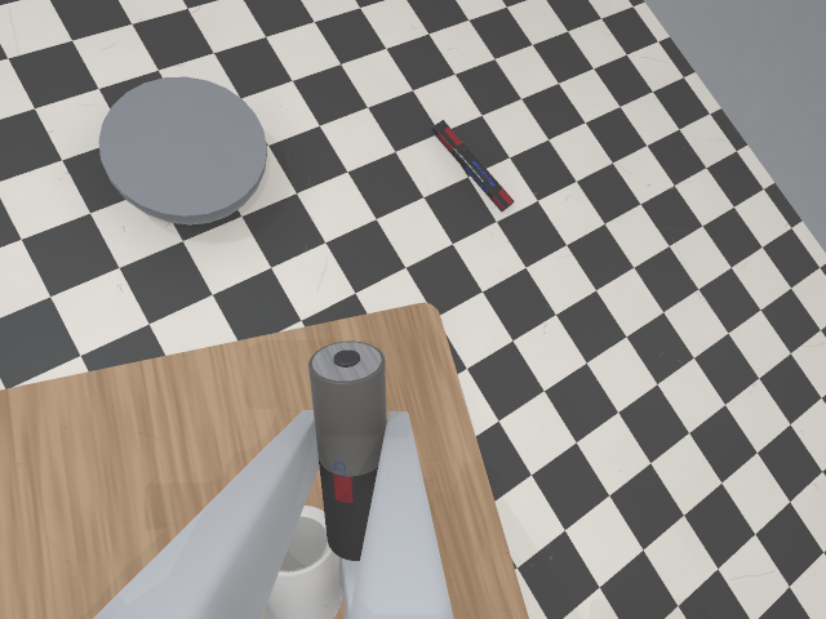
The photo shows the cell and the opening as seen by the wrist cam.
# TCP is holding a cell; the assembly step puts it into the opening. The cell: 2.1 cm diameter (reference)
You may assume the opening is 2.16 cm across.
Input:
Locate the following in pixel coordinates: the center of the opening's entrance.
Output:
(294, 538)
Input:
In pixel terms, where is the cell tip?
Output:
(358, 534)
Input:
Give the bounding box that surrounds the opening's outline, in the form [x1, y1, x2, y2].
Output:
[260, 512, 326, 566]
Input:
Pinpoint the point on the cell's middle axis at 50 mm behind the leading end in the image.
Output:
(350, 417)
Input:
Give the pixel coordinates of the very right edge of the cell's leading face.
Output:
(389, 529)
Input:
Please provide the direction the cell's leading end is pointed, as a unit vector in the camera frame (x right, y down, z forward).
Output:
[0.00, 0.88, 0.48]
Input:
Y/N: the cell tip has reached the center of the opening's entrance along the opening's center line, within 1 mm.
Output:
Yes
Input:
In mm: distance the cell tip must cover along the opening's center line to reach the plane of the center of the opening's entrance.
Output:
0 mm
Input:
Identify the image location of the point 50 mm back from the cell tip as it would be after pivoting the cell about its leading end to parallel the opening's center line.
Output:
(350, 417)
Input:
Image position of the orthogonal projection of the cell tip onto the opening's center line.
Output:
(294, 538)
